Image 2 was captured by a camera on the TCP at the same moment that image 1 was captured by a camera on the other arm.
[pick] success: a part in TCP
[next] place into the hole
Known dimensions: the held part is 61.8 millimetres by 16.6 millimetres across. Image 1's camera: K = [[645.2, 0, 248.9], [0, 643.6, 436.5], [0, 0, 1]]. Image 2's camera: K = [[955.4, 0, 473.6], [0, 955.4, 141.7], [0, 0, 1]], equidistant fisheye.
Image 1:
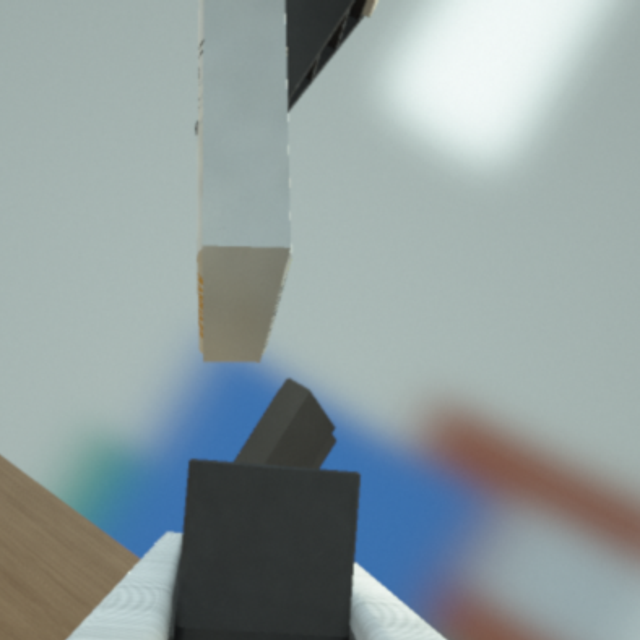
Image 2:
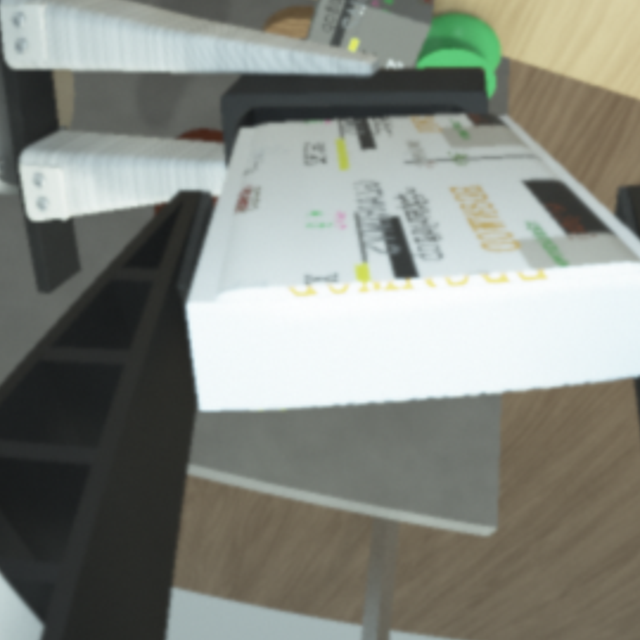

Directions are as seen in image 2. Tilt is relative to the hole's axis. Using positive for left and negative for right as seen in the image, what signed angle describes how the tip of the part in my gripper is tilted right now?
7°

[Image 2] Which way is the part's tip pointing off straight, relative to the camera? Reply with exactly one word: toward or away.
away

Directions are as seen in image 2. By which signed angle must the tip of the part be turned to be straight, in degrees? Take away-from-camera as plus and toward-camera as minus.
-7°

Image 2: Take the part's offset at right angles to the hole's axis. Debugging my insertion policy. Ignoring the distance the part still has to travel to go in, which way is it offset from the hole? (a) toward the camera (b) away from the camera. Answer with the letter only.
a

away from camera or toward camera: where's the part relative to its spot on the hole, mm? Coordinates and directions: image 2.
toward camera, 8.8 mm

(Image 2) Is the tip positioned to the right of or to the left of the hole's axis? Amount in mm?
6.9 mm right

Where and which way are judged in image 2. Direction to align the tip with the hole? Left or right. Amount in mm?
6.9 mm left

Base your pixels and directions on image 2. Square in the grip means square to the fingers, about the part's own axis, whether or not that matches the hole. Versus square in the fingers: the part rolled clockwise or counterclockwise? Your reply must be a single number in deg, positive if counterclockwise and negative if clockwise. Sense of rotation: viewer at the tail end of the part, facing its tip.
0

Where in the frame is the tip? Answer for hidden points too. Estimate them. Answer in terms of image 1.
(237, 317)

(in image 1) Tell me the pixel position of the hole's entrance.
(257, 464)

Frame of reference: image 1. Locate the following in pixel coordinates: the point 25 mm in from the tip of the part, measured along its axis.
(236, 210)

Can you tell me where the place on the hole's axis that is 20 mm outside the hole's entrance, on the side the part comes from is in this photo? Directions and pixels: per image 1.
(265, 363)

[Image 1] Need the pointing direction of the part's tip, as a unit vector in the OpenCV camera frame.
[0.01, 0.98, -0.20]

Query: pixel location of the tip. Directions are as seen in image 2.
(378, 152)

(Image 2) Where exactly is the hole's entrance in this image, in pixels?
(353, 138)

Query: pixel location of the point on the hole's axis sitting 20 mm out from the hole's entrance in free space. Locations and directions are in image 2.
(344, 163)

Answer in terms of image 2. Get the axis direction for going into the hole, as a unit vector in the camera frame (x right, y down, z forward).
[-0.01, -0.30, 0.95]

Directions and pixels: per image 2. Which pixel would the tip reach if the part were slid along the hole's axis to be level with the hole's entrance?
(388, 115)

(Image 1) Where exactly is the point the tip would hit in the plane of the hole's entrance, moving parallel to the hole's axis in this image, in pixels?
(225, 461)
